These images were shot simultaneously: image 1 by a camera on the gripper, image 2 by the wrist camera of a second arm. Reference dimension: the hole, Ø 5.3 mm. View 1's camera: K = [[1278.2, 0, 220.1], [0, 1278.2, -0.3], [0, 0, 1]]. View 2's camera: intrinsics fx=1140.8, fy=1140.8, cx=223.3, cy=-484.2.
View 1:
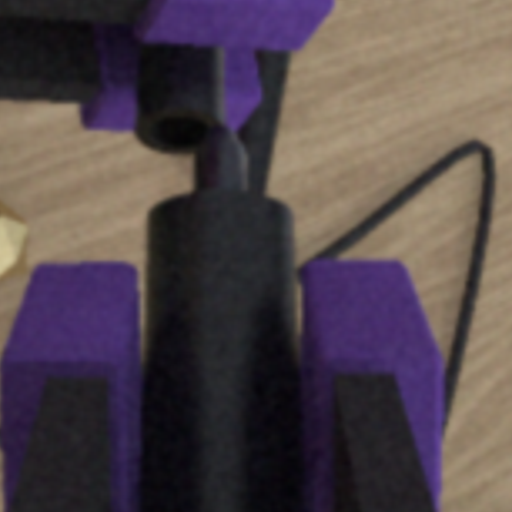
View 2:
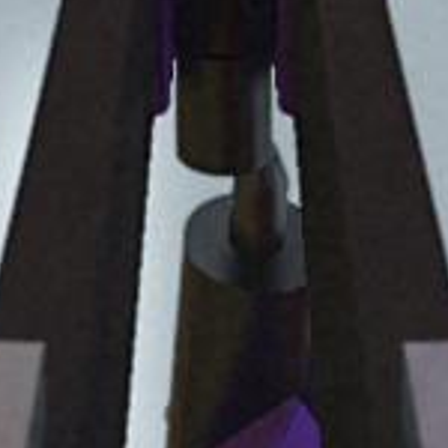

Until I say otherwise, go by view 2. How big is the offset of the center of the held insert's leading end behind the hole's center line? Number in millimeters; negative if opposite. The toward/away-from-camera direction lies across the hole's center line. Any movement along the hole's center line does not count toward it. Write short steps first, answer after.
View 2: tip at (264, 144), hole at (223, 148)
View 1: tip at (219, 130), hole at (179, 132)
Let g be the gap along the axis, d the offset away from view 2's camera, and s the offset to the right in view 2
s ≈ 3.3 mm
In view 2 it looks -0.2 mm out along the axis: 0.87 g - 0.5 d + 0.01 s = -0.2
In view 1 it looks 3.4 mm across the axis (right is positive): 0.95 d + 0.32 s = 3.4
Solving: g = 1.2 mm, d = 2.5 mm
Answer: 2.5
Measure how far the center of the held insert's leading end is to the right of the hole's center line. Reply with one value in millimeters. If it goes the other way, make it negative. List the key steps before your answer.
Tip at (264, 144), hole at (223, 148)
Gap along the axis ≈ 1.1 mm
Pushed straight in, it lands at (264, 131)
Its miss has a component of 40.6 px to the right
Scale that way ≈ 12.45 px/mm
Offset = 40.6 / 12.45 = 3.3 mm
Answer: 3.3
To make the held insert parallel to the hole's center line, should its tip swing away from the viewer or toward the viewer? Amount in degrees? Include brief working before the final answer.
Tip at (264, 144)
20 mm back along its center line: (243, 381)
If it were straight, that would be at (264, 388)
The difference has a component of 5.5 px away from the viewer
At about 9.45 px/mm, that's 5.5 / 9.45 = 0.6 mm
Its back end leans asin(0.6 / 20) = 2° that way, so its tip points toward the viewer
Answer: away, 2°
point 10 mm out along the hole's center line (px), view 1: (178, 238)
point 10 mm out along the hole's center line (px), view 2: (223, 273)
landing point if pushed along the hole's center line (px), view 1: (219, 119)
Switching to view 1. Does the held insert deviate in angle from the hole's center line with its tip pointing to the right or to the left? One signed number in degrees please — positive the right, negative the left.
0
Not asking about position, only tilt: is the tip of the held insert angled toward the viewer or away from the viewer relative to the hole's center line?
toward
